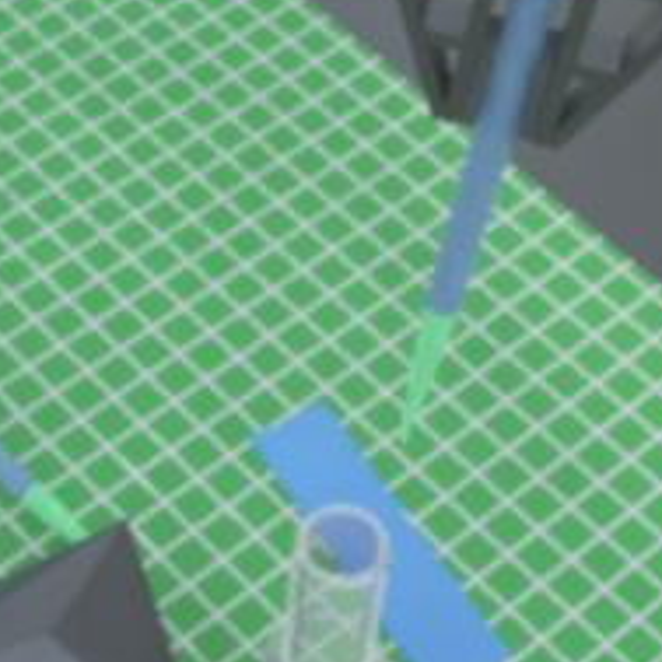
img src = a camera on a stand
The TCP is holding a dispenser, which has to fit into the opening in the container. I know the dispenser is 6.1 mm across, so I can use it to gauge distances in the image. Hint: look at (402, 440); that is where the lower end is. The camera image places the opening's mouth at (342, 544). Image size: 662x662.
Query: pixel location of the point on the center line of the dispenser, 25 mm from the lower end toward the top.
(426, 358)
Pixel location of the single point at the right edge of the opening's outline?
(380, 550)
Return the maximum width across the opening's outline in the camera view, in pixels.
76 px
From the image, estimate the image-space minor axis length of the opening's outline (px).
63 px
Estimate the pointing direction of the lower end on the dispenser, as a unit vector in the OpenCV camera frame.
[-0.07, 0.55, 0.83]
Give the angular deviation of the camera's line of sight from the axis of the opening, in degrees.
32.2°
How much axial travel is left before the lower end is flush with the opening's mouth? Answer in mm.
13 mm
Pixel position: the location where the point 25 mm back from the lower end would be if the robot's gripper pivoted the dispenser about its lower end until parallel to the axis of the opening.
(417, 356)
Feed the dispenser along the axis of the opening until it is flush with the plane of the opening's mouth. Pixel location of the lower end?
(395, 481)
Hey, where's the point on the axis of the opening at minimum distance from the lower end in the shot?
(348, 503)
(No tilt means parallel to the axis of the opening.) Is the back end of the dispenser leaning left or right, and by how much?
Right, 3.8°
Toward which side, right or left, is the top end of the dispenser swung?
right
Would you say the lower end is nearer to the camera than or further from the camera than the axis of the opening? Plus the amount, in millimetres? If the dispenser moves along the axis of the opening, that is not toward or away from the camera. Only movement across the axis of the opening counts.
Further, 15 mm
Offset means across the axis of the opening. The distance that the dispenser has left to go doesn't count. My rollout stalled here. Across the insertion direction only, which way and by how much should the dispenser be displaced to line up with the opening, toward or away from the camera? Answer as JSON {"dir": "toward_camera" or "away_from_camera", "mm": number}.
{"dir": "toward_camera", "mm": 15}
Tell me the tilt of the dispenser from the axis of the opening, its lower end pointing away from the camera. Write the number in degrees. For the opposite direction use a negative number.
0.4
